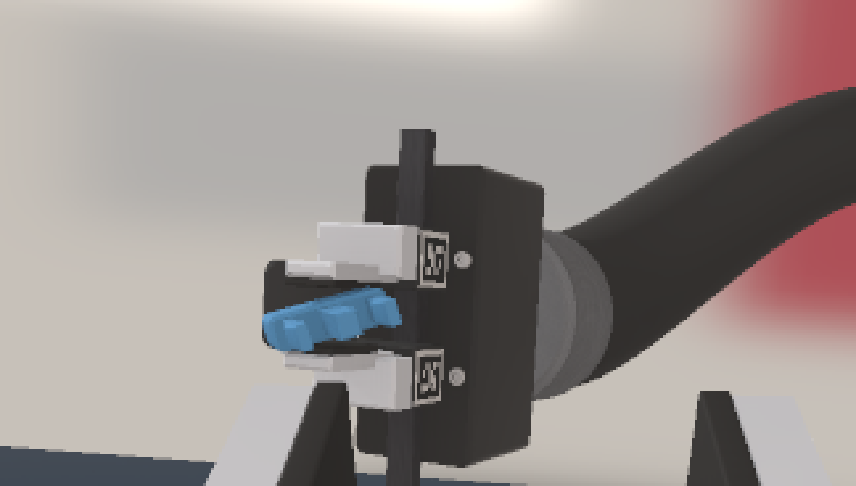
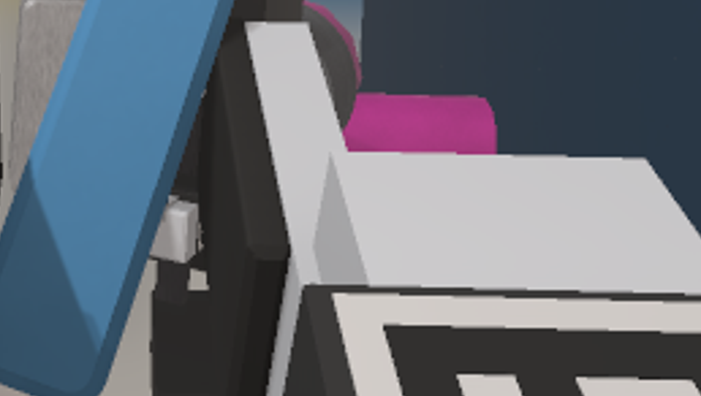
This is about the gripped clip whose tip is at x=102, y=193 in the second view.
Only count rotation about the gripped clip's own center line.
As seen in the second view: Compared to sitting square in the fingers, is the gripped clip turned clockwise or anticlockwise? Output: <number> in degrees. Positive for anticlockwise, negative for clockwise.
-18
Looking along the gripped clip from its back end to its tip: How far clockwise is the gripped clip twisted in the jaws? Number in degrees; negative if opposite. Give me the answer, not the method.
+18
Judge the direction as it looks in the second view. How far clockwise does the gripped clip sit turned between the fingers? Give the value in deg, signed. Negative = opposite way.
+18
